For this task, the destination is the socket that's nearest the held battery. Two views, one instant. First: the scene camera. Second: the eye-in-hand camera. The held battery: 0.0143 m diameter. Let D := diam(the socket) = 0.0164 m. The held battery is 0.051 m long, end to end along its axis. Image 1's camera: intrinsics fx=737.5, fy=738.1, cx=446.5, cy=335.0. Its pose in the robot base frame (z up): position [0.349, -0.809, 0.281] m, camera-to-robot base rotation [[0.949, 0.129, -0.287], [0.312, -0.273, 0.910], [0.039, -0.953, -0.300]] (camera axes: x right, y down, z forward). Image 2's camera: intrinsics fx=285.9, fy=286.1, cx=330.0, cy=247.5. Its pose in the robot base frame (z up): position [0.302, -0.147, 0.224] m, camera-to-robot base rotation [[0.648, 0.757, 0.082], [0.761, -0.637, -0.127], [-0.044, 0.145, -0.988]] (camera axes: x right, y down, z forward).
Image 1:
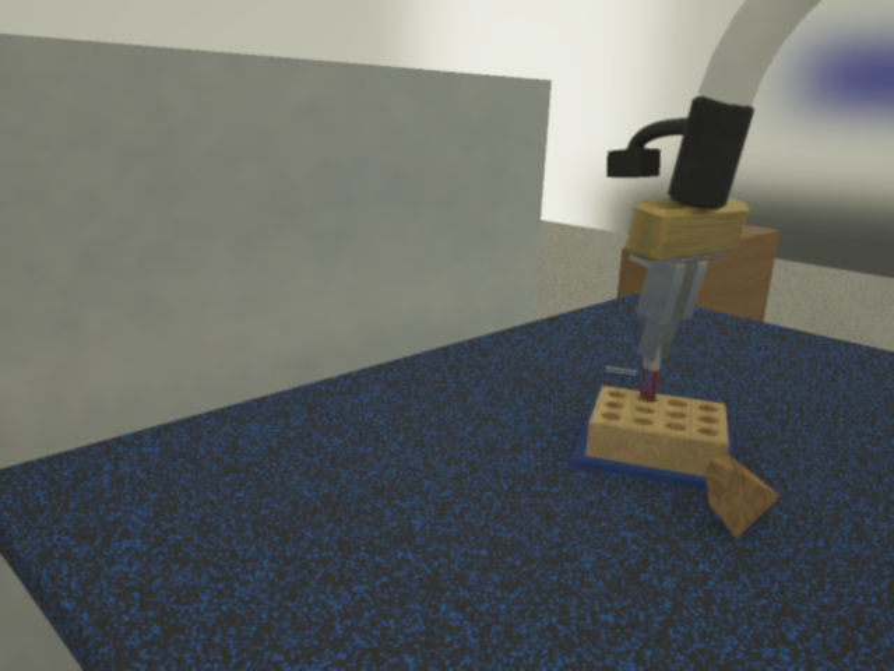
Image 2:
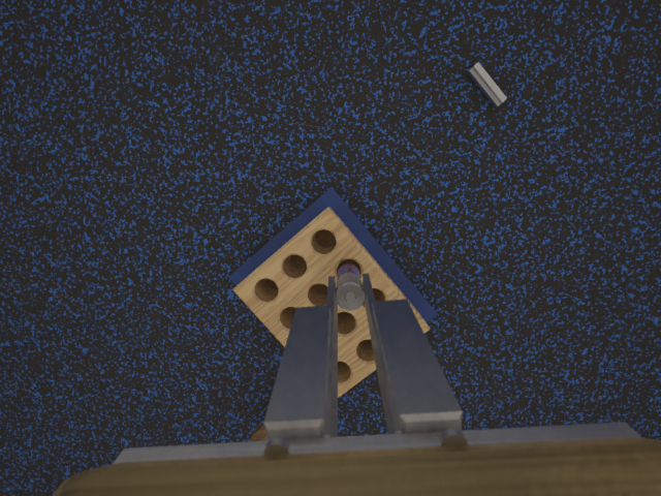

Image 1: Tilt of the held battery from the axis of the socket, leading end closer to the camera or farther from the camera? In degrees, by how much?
closer, 1 degree

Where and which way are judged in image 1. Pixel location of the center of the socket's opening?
(646, 398)

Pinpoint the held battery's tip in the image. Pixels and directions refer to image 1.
(647, 396)

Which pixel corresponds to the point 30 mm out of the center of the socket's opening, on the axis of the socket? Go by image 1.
(651, 366)

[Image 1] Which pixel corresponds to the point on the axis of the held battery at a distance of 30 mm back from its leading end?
(651, 364)

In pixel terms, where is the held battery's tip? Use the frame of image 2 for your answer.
(348, 274)

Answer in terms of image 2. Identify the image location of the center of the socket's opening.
(348, 271)

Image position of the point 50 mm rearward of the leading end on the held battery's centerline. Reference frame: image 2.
(350, 297)

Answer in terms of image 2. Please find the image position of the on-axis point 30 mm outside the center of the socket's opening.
(350, 283)

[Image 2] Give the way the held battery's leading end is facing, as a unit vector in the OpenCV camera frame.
[0.04, -0.13, 0.99]

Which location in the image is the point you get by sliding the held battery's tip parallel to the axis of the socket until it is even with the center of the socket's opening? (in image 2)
(348, 273)

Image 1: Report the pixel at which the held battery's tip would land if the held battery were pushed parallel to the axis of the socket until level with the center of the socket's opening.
(647, 398)
